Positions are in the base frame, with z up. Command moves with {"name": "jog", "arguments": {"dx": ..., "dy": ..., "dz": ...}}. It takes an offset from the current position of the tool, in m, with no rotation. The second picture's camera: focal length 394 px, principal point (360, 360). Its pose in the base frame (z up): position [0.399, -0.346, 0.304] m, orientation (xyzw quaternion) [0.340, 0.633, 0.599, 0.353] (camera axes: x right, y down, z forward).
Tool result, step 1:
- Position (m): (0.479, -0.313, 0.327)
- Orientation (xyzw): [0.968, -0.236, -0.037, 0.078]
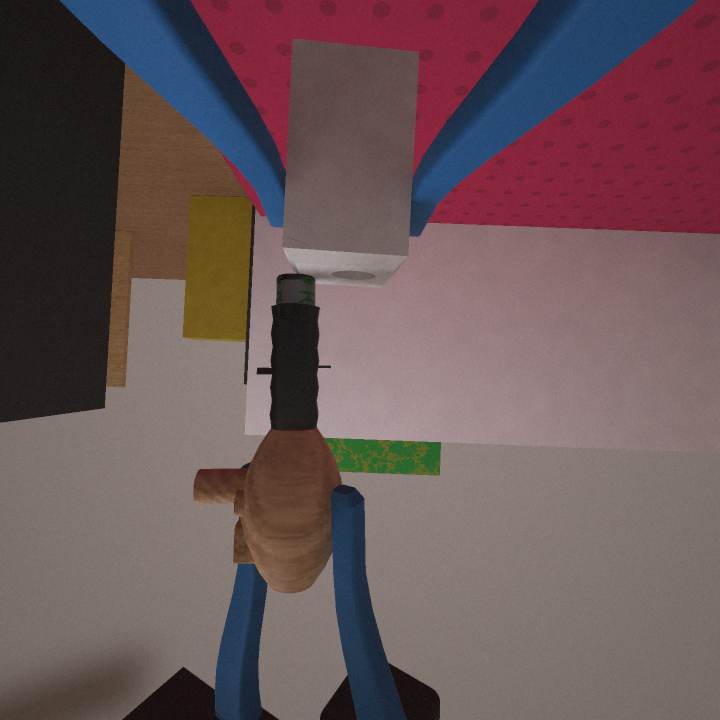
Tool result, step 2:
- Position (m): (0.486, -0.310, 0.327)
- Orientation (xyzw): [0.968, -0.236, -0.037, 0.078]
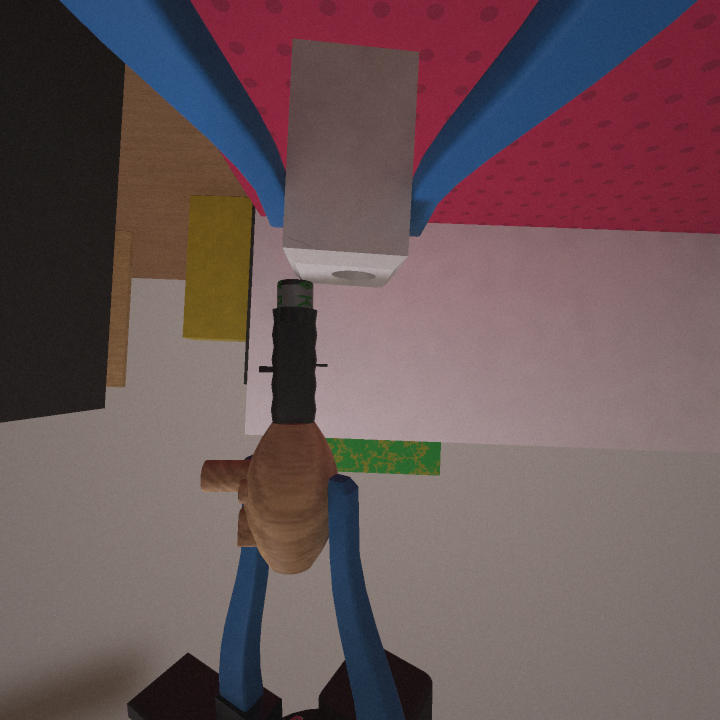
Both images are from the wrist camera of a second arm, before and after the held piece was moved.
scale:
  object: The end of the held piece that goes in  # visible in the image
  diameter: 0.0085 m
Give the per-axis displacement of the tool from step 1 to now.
(0.007, 0.003, 0.000)
